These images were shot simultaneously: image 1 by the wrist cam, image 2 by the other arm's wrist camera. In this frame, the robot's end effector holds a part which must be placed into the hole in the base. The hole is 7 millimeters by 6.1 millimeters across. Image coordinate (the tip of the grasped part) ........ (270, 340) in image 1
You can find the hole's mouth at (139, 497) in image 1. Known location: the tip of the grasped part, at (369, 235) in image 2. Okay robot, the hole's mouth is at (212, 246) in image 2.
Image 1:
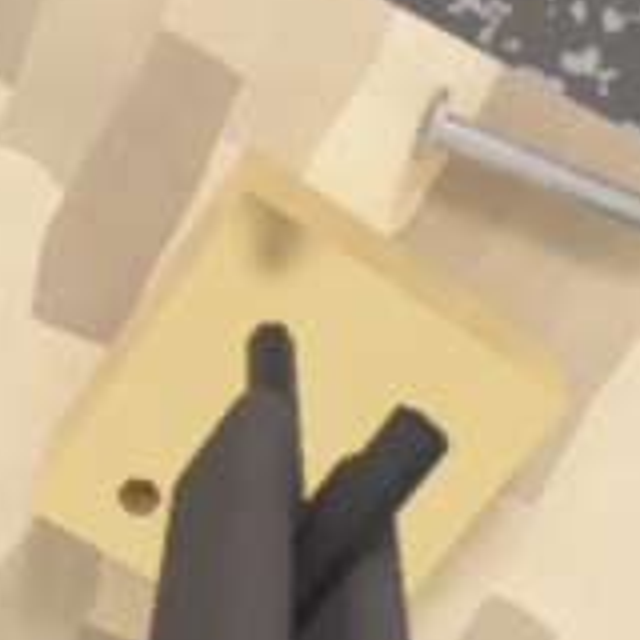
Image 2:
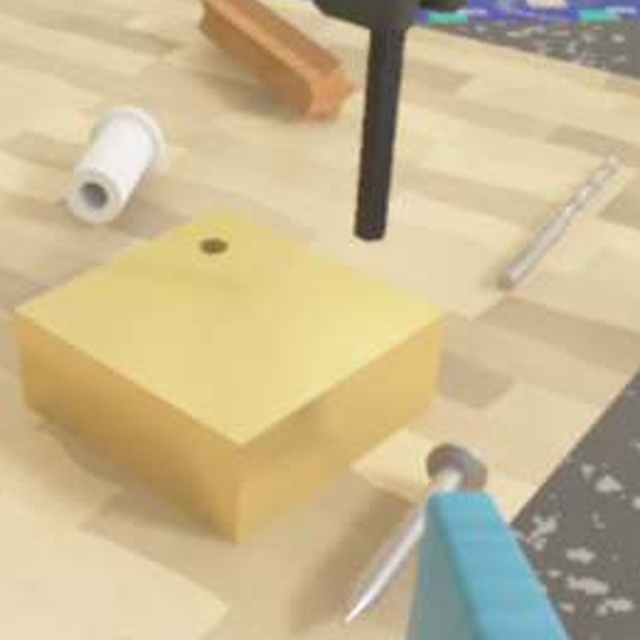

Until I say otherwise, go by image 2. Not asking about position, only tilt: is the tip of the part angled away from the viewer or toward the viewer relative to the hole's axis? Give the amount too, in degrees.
1° away
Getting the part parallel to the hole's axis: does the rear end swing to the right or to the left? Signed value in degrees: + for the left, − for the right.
-1
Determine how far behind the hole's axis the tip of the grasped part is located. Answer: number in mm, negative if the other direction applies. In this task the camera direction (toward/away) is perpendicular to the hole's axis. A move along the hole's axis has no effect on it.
-22
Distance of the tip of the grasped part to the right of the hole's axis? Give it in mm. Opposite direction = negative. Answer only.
29
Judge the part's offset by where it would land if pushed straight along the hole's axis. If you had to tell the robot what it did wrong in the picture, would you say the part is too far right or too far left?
I'd say it's too far right.
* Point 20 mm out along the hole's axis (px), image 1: (127, 564)
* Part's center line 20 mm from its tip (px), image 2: (379, 127)
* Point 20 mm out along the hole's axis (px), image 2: (213, 152)
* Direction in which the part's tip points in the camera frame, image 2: [0.04, 0.74, 0.67]
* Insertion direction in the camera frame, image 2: [0.02, 0.75, 0.66]
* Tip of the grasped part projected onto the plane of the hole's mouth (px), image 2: (361, 312)
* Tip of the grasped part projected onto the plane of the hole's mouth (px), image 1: (271, 297)
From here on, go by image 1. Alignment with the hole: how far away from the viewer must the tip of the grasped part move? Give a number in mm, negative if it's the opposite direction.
33
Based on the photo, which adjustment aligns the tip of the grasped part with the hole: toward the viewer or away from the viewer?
Away
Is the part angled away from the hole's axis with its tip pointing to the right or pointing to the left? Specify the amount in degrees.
1° left
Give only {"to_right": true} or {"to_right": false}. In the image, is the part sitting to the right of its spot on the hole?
{"to_right": true}
